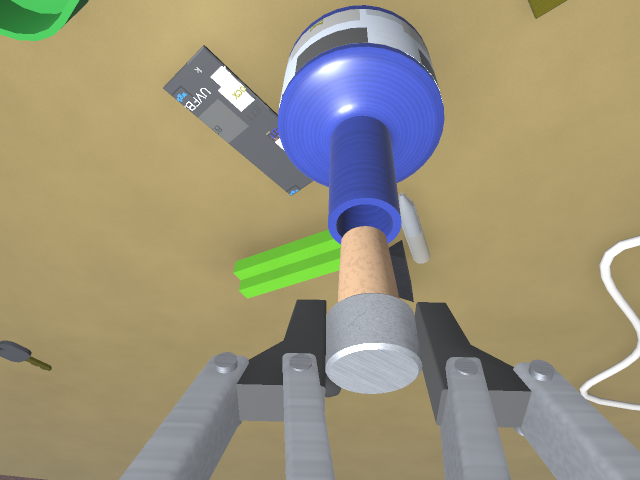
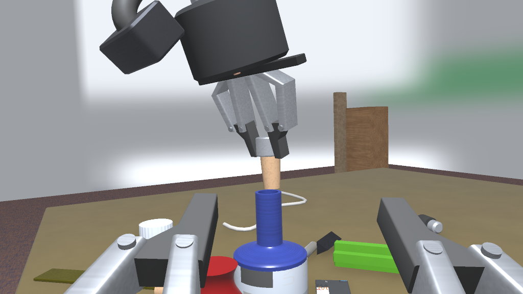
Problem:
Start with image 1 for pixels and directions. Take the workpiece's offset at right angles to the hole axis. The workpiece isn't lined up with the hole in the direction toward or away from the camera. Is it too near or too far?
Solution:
Too far
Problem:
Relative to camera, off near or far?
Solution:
Far
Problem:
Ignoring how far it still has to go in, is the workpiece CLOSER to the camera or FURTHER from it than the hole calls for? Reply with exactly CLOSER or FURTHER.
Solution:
FURTHER
